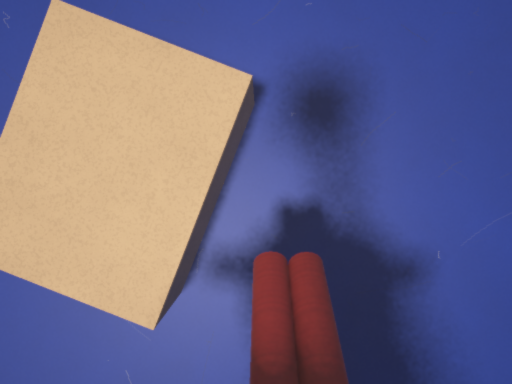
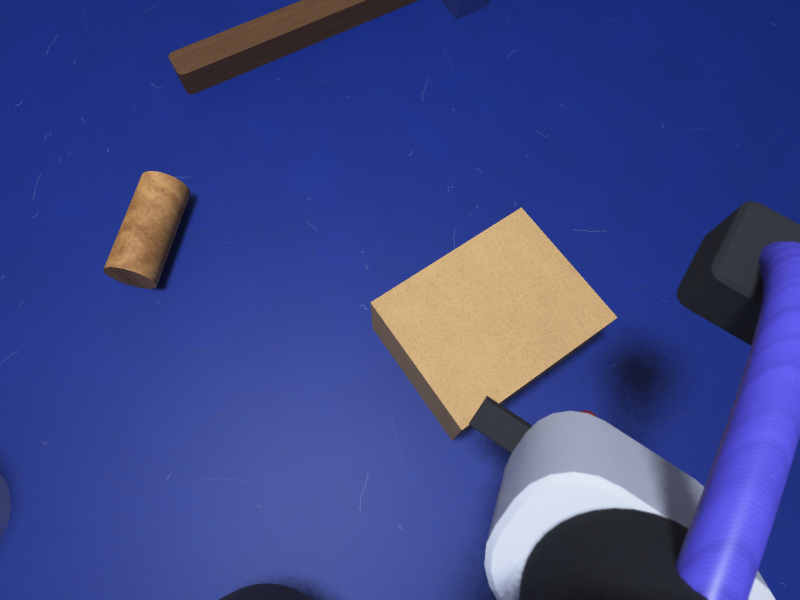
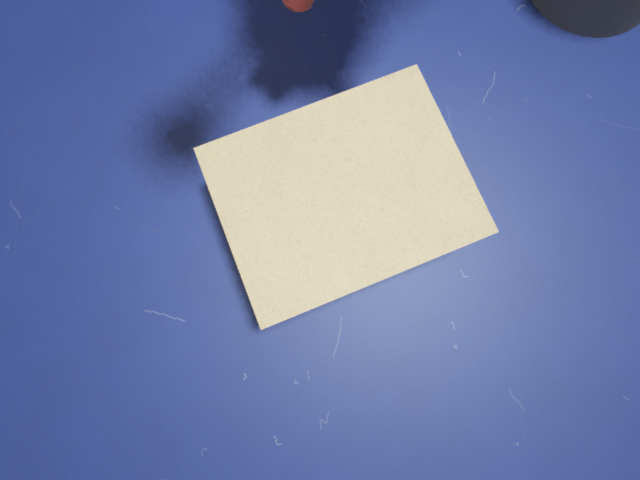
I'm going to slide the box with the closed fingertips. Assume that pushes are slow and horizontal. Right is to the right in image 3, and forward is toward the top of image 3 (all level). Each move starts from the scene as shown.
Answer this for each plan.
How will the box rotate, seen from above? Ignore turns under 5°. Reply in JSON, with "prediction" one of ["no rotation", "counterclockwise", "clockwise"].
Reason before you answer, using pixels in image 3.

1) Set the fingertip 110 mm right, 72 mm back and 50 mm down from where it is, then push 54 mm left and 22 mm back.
Center of mass: (340, 202)
Path: (491, 186) to (395, 225)
Looking along the push, its line passes 22 mm left of the center of mass.
Pushing on the left turns it clockwise.
Answer: {"prediction": "clockwise"}

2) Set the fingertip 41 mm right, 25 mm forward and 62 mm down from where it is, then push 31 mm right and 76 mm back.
Center of mass: (340, 202)
Path: (360, 43) to (414, 159)
Looking along the push, its line passes 53 mm left of the center of mass.
Pushing on the left turns it clockwise.
Answer: {"prediction": "clockwise"}

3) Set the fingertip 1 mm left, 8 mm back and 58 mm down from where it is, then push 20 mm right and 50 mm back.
Center of mass: (340, 202)
Path: (292, 88) to (326, 167)
Looking along the push, its line passes 2 mm left of the center of mass.
That leaves almost no lever to turn it.
Answer: {"prediction": "no rotation"}

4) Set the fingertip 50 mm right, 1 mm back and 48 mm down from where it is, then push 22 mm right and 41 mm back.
Center of mass: (340, 202)
Path: (379, 67) to (420, 134)
Looking along the push, its line passes 59 mm left of the center of mass.
Pushing on the left turns it clockwise.
Answer: {"prediction": "clockwise"}
